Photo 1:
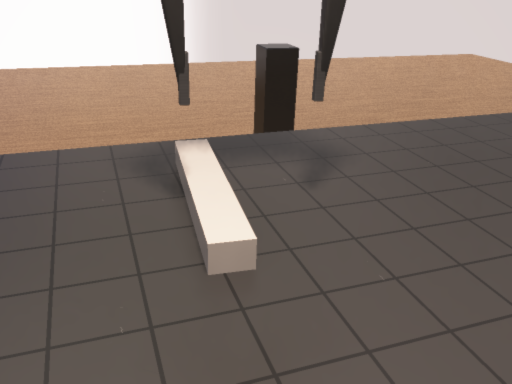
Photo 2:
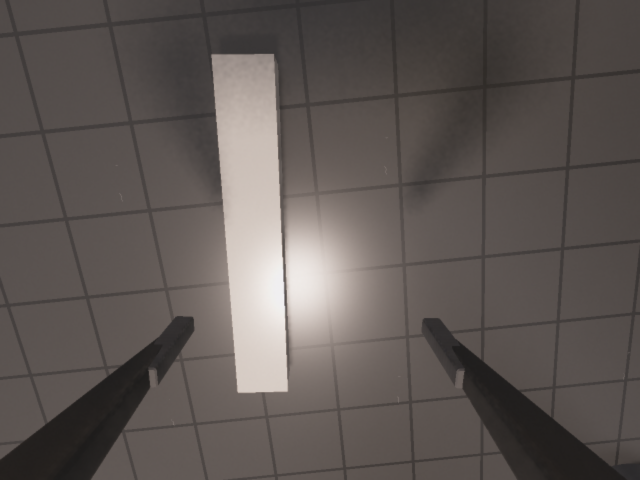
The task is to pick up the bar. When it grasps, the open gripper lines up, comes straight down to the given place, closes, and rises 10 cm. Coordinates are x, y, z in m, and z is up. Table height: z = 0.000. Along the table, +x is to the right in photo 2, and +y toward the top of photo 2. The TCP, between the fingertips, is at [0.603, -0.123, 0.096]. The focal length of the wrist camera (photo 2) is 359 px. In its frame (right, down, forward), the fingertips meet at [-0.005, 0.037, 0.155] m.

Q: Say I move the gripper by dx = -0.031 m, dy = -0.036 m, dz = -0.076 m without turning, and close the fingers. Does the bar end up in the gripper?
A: Yes.
